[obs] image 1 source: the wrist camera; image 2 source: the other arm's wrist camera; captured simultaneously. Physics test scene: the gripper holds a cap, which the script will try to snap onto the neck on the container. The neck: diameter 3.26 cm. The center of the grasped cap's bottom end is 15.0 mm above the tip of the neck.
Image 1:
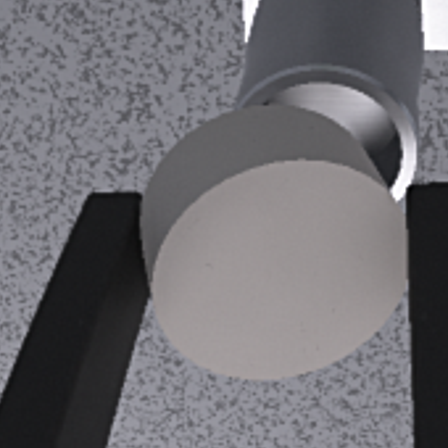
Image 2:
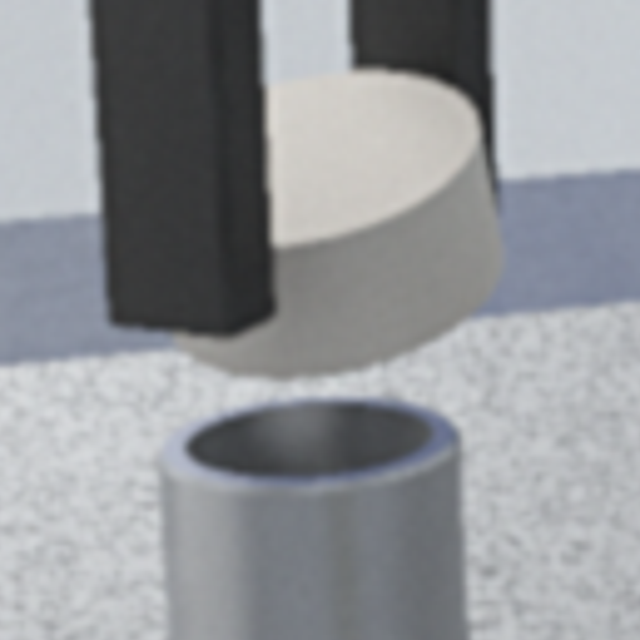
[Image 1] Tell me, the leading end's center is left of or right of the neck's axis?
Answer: left

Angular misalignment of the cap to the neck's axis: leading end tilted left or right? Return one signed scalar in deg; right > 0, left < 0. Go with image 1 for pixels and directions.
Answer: -18.2

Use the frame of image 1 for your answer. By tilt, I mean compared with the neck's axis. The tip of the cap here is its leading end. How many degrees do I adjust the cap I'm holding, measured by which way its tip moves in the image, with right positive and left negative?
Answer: 18.2°

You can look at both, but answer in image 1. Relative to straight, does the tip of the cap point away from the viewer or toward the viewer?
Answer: away

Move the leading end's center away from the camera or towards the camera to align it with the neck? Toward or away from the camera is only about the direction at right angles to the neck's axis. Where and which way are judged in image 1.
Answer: towards

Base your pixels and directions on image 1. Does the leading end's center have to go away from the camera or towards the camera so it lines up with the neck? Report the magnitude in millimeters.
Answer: 3.0 mm towards
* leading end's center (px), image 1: [260, 214]
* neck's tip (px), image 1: [322, 155]
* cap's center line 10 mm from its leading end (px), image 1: [275, 251]
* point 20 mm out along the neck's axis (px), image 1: [313, 226]
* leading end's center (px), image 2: [337, 285]
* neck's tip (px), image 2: [310, 438]
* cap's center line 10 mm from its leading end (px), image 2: [318, 208]
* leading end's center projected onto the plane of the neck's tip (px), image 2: [343, 414]
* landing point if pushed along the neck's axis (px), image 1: [271, 162]
